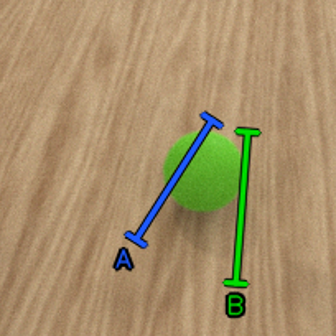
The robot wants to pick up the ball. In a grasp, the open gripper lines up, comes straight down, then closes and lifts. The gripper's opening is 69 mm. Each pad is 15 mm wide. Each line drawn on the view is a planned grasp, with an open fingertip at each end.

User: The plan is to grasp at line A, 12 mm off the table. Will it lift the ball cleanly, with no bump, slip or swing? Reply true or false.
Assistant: true
